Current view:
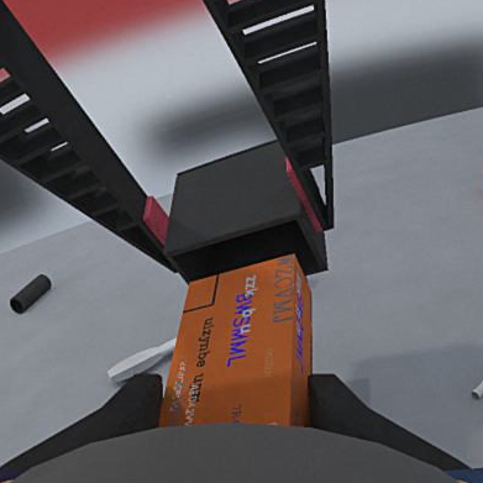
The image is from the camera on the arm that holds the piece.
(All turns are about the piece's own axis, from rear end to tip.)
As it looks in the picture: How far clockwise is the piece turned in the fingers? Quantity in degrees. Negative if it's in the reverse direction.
-24
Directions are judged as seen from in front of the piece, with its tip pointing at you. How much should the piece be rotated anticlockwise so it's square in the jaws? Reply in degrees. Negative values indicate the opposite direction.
24
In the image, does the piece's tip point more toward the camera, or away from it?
away
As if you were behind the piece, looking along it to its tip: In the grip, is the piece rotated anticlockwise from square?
yes
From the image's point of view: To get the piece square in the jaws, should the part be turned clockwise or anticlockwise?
clockwise
